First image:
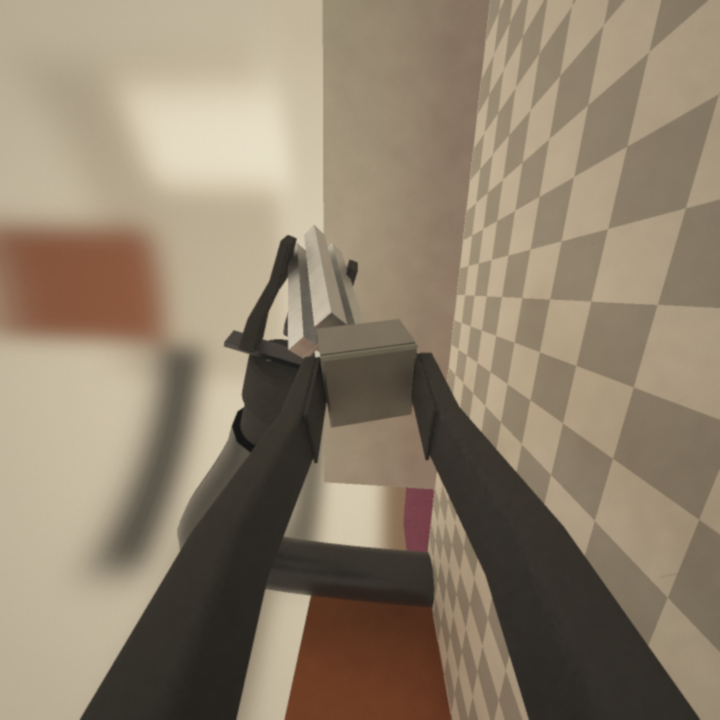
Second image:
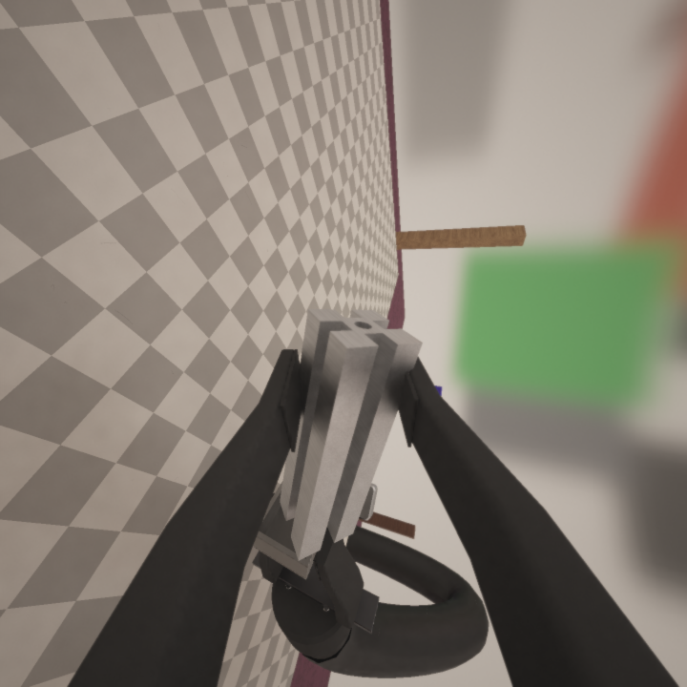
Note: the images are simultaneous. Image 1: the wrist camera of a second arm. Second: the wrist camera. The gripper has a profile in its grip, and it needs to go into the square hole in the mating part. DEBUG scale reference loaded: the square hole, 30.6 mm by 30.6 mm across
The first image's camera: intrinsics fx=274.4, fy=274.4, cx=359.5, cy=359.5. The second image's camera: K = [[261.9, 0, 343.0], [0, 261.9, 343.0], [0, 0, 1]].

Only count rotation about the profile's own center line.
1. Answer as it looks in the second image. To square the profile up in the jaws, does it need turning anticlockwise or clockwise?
Clockwise

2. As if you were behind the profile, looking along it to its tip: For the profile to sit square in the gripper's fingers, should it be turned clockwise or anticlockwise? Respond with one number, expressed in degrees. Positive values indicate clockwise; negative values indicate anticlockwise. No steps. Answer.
28

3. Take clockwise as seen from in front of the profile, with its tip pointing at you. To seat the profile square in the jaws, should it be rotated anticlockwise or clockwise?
Anticlockwise
